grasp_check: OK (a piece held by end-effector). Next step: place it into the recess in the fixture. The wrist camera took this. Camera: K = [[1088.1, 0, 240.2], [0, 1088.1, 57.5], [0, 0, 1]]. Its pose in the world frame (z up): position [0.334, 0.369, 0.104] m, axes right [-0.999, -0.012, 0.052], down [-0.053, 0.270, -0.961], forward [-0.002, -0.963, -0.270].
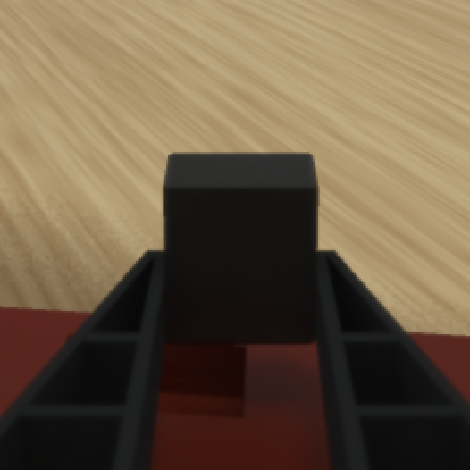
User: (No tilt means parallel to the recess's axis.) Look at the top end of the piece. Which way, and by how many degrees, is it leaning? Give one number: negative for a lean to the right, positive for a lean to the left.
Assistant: +3°
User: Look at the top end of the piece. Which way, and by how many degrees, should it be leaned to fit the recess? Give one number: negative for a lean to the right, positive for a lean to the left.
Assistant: -3°
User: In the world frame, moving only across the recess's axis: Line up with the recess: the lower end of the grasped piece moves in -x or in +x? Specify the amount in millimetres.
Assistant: +x, 11.8 mm
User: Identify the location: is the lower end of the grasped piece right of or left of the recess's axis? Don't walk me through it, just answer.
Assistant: Right
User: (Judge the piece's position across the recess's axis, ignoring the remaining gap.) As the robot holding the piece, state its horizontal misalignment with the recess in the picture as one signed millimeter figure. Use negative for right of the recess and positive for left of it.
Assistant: -11.8 mm
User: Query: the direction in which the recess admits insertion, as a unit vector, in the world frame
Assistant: [0.00, 0.00, -1.00]
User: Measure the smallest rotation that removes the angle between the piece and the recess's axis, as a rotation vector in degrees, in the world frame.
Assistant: [0, -3, 0]
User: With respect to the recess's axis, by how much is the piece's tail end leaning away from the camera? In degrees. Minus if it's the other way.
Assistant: 0
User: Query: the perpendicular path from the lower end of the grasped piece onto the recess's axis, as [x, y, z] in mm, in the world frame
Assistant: [11.8, -0.2, 0.0]
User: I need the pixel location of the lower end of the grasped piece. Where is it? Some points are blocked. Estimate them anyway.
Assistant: (240, 325)
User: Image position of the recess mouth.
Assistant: (150, 374)
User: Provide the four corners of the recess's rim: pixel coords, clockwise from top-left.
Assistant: (68, 334), (247, 346), (243, 418), (43, 405)
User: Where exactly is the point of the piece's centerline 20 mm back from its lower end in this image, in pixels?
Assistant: (240, 186)
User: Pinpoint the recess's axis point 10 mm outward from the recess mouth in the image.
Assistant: (153, 307)
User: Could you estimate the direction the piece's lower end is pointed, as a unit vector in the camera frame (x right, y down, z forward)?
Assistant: [0.00, 0.96, 0.27]
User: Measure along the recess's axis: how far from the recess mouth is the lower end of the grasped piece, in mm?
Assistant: 8.1 mm
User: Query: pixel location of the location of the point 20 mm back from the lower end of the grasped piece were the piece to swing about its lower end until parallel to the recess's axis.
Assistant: (248, 186)
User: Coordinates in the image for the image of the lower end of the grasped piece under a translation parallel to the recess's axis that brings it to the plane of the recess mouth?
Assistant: (237, 379)
